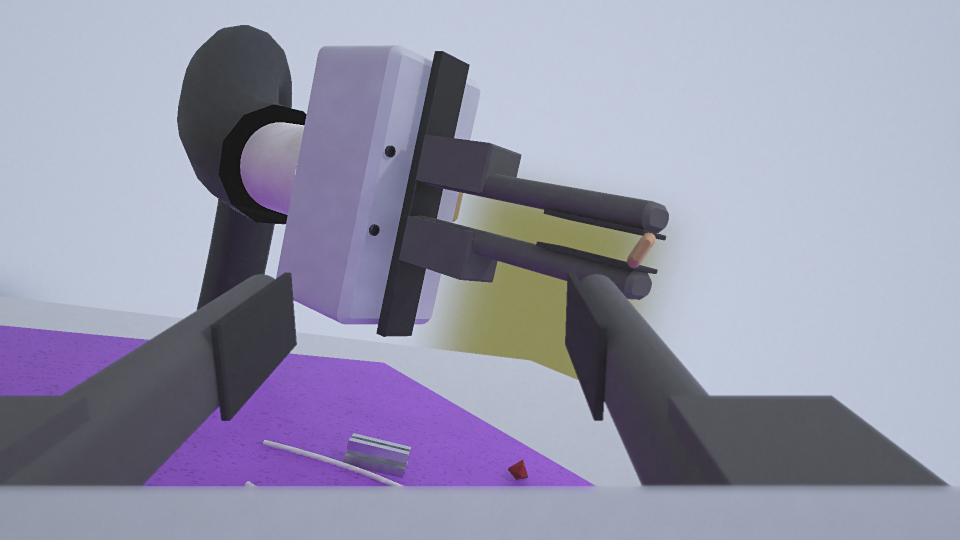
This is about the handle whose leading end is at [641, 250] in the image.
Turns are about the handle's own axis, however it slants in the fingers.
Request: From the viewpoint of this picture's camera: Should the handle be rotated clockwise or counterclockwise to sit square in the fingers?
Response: counterclockwise
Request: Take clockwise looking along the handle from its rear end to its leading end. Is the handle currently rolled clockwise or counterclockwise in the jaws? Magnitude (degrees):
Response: counterclockwise, 20°
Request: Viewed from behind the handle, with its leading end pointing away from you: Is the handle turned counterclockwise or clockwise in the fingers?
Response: counterclockwise
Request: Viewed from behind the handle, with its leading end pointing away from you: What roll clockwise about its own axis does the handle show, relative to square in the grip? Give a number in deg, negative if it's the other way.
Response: -20
